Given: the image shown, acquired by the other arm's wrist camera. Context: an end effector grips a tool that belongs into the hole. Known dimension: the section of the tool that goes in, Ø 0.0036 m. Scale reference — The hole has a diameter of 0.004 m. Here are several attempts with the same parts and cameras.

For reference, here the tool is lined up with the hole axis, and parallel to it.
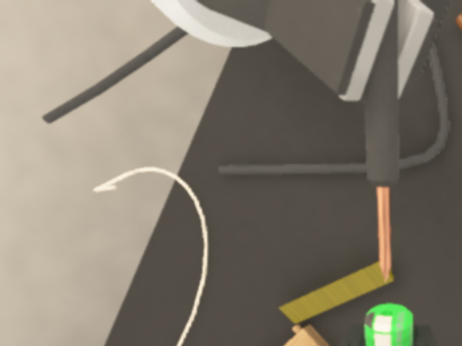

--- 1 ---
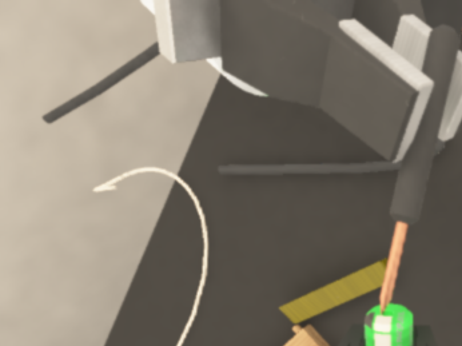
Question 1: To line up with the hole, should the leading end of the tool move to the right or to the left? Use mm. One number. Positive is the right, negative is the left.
2

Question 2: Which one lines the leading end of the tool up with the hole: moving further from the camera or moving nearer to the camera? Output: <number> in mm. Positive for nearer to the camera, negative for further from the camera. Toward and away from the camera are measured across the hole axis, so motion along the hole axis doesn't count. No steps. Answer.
-5
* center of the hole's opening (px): (386, 312)
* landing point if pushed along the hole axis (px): (382, 319)

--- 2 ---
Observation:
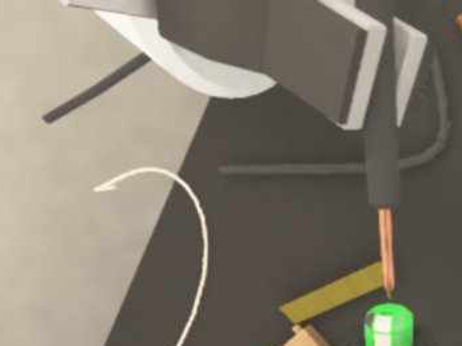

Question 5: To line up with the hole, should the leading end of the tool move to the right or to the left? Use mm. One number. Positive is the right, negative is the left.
-1

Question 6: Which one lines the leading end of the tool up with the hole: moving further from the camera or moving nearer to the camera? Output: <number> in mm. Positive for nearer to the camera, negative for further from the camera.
-1
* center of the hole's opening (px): (386, 312)
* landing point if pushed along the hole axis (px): (390, 313)

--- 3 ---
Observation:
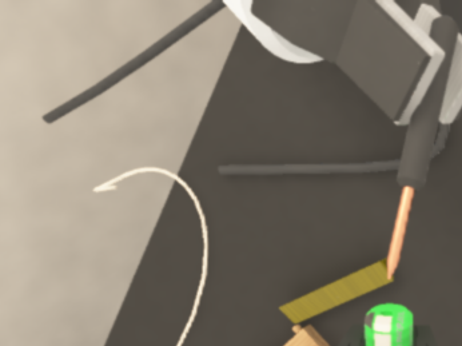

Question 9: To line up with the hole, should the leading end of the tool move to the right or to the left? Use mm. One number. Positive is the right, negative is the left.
-1

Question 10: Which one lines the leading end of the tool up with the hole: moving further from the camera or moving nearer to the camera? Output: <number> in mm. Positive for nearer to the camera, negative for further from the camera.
-1
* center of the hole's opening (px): (386, 312)
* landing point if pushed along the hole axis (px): (389, 313)

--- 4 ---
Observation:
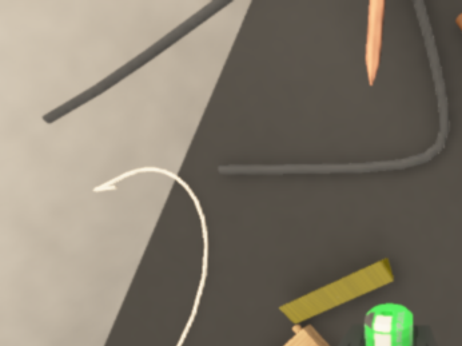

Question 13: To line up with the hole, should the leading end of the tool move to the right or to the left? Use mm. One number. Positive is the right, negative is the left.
2

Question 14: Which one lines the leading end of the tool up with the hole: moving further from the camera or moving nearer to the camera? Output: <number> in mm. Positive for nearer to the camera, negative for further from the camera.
1
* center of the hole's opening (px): (386, 312)
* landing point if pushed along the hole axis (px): (379, 311)

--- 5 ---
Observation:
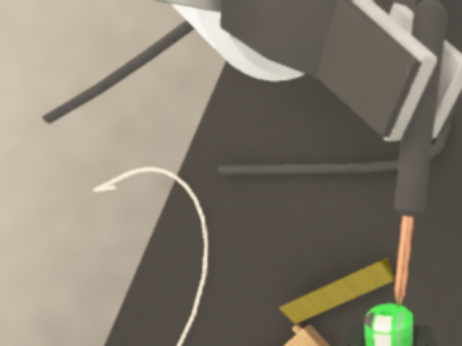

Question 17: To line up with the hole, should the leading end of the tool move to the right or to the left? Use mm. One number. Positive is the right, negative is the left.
-4

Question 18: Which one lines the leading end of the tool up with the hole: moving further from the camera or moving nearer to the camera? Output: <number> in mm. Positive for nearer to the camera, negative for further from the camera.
-1
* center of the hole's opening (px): (386, 312)
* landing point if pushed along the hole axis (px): (398, 314)

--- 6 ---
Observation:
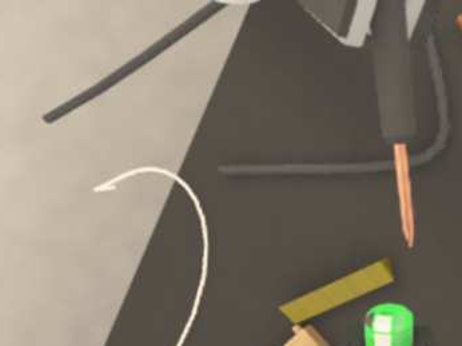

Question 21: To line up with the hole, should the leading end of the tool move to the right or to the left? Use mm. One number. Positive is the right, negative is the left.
-8

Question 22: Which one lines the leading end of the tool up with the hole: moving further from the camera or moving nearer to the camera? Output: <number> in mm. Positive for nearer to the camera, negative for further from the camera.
-1
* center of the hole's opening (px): (386, 312)
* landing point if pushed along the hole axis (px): (410, 313)

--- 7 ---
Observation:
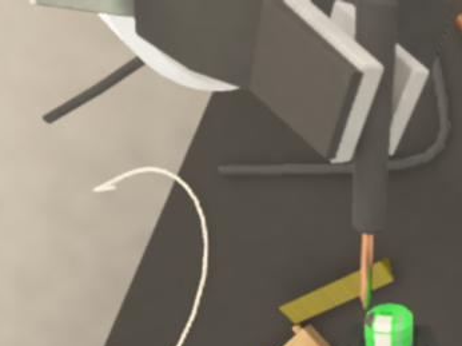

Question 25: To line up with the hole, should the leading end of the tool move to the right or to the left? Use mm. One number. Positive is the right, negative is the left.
7

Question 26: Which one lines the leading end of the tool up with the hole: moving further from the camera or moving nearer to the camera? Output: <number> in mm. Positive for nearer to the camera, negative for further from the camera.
3
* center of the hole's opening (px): (386, 312)
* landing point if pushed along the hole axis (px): (365, 310)
